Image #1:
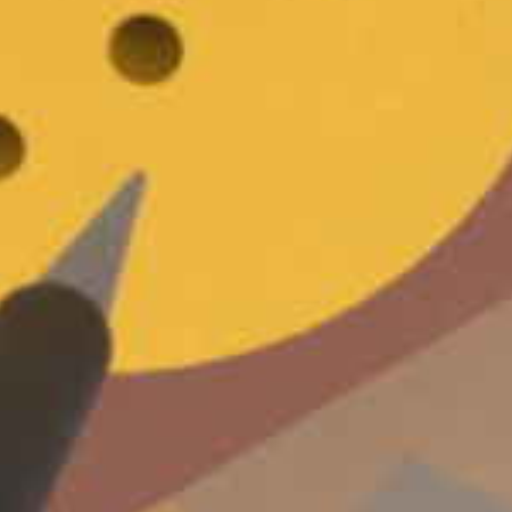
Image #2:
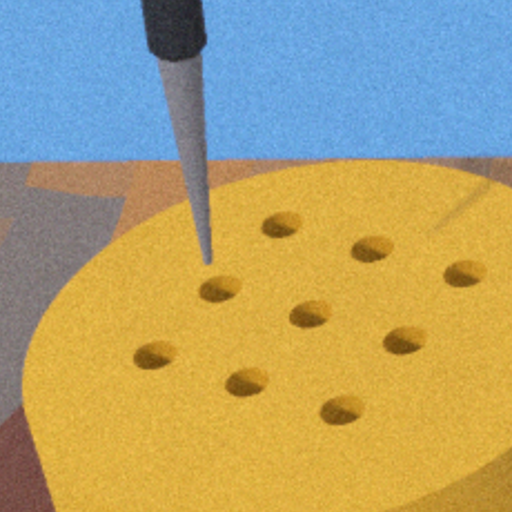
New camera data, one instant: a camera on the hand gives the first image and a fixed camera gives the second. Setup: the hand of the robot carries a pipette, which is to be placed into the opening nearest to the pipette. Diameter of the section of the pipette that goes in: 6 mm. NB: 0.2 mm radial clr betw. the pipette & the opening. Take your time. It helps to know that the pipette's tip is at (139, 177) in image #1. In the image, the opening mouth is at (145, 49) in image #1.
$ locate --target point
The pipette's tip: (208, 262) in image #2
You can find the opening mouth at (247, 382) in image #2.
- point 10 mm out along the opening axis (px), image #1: (132, 92)
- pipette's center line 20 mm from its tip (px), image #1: (90, 267)
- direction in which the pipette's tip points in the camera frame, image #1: [0.05, -0.13, 0.99]
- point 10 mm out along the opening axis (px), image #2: (233, 327)
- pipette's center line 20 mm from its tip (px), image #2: (190, 135)
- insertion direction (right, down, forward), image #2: [0.11, 0.76, 0.64]
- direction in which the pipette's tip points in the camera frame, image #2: [0.04, 0.83, 0.56]
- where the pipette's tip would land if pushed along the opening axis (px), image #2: (242, 393)
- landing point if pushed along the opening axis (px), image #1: (168, 67)
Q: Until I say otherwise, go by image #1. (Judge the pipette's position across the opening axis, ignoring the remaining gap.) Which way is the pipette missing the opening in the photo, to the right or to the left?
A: It's missing it to the right.
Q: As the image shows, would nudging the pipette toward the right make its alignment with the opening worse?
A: Yes
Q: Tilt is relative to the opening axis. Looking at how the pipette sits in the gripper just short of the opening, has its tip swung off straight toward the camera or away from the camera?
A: Its tip has swung 5.2° away from the camera.
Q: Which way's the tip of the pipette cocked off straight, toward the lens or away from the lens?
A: Away
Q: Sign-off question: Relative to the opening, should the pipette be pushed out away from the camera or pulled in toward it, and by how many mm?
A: In toward the camera, 1 mm
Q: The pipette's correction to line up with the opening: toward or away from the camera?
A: Toward
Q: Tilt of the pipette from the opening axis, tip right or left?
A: right
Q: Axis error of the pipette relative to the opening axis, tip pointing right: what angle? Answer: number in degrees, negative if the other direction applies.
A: 4.7
